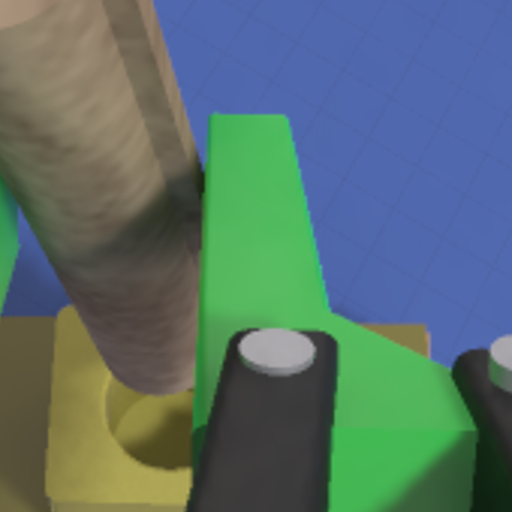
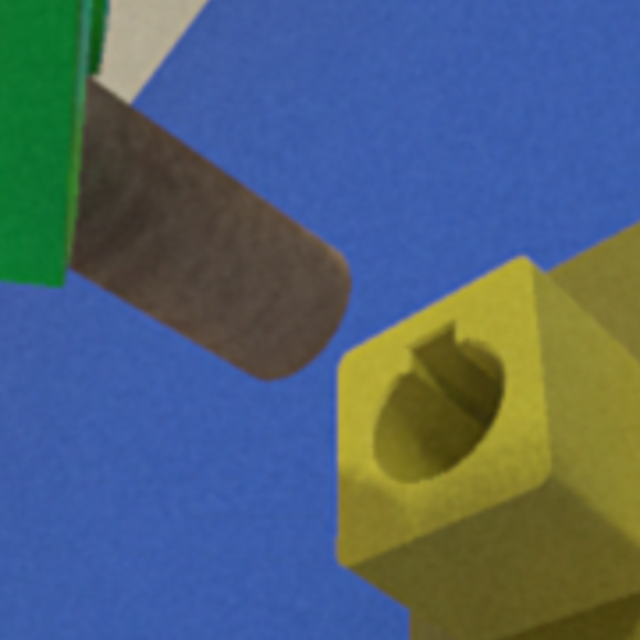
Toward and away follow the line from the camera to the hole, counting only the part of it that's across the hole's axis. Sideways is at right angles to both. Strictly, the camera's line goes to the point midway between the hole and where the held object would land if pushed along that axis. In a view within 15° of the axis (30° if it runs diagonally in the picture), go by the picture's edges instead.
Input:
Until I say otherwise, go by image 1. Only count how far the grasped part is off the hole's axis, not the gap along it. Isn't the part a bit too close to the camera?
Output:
No
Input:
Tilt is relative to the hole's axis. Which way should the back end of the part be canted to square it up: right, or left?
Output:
It should be canted right.
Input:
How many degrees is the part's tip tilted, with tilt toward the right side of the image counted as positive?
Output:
7°
